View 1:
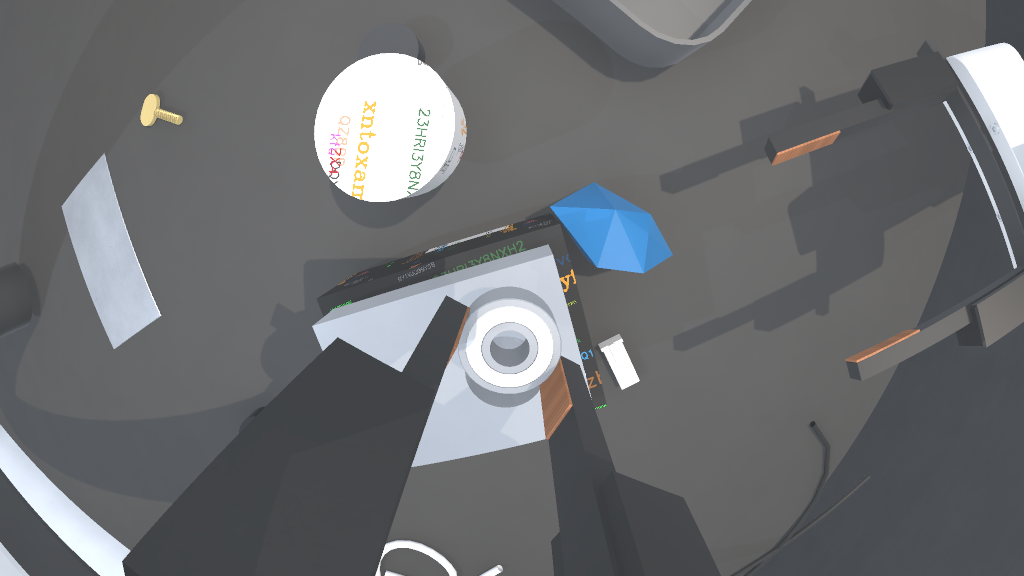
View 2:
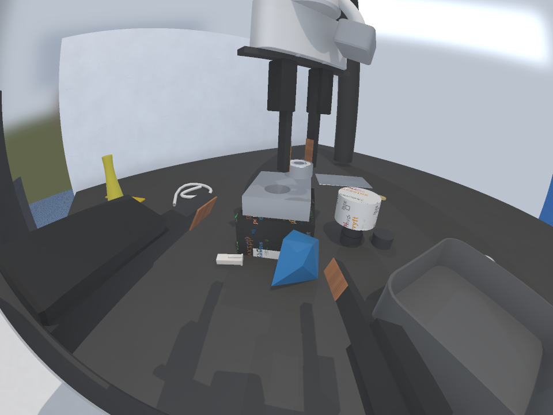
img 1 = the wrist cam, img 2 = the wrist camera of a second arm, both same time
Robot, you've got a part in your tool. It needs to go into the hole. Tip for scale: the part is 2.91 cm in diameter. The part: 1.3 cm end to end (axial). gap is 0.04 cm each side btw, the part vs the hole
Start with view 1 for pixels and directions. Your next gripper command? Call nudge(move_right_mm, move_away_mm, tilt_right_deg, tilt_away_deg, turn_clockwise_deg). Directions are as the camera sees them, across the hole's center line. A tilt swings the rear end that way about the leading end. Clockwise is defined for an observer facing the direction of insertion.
nudge(-0.6, 24.6, -2, 0, 0)
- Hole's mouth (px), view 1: (504, 373)
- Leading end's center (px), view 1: (509, 332)
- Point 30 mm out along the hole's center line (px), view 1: (502, 415)
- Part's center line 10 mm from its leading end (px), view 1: (509, 345)
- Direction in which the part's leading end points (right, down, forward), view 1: [-0.02, -0.26, 0.97]
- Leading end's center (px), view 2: (298, 174)
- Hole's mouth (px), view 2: (277, 188)
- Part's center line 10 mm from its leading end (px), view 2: (298, 165)
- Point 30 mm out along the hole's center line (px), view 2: (278, 163)
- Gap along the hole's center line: 21.5 mm
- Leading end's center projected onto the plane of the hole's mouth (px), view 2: (297, 193)
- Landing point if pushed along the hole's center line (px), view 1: (510, 311)
